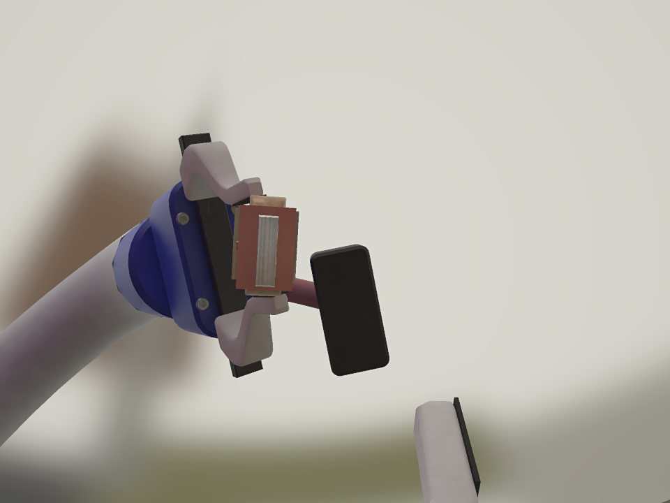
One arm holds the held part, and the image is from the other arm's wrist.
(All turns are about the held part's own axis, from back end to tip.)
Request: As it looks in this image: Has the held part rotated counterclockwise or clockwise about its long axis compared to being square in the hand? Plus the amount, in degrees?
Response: 16° clockwise
